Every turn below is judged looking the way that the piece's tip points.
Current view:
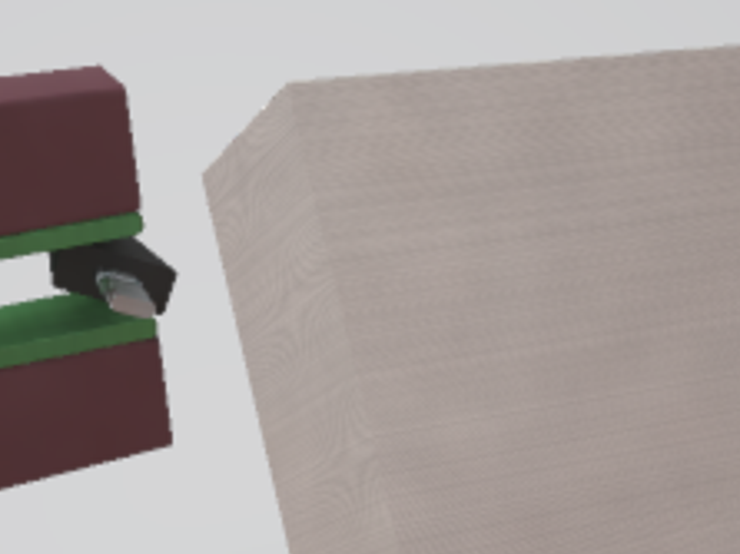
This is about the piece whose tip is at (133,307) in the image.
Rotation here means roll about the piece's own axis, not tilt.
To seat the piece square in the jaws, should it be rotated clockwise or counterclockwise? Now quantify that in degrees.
clockwise, 26 degrees
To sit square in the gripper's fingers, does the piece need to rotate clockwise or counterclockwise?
clockwise
